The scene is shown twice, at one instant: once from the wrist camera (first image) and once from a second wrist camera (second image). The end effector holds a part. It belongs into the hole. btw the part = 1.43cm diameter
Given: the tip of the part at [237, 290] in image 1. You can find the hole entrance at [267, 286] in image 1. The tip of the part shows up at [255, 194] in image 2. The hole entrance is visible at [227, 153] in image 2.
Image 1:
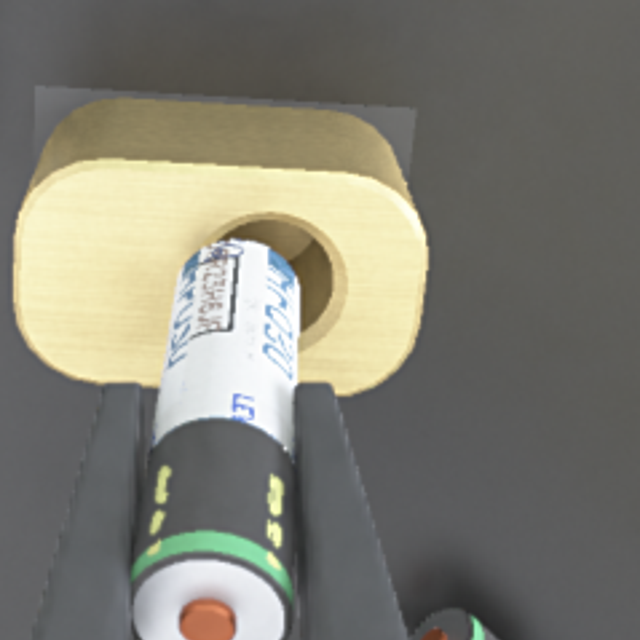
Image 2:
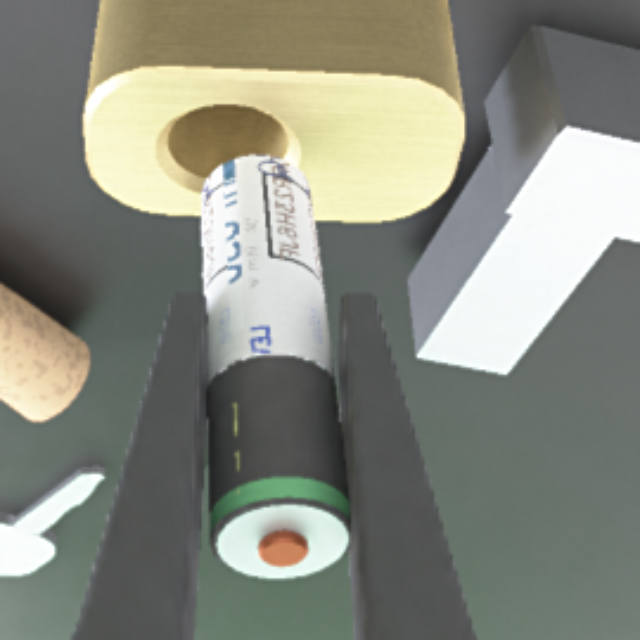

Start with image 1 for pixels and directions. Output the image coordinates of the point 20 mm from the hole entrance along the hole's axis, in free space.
[274, 364]

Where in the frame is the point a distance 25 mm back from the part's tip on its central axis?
[225, 427]

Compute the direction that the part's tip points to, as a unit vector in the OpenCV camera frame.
[0.09, -0.47, 0.88]

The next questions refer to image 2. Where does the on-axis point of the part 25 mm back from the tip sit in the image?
[267, 343]

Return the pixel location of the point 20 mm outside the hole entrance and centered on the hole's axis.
[223, 279]

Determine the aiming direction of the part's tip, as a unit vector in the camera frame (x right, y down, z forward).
[-0.04, -0.62, 0.78]

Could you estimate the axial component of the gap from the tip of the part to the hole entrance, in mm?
5.4

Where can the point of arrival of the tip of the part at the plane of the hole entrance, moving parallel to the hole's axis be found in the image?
[256, 162]

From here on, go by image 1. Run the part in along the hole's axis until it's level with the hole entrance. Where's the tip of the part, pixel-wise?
[236, 272]

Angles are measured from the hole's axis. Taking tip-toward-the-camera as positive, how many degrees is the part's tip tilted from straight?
9 degrees

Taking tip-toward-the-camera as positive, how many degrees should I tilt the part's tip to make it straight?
-9 degrees

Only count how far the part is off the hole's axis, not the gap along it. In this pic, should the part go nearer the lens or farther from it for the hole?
Farther

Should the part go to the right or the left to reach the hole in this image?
The right

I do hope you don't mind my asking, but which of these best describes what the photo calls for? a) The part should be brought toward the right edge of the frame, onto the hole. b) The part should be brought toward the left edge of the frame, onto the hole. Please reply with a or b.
a

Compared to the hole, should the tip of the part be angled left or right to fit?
Left.

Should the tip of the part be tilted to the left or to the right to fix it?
The tip should be tilted to the left.
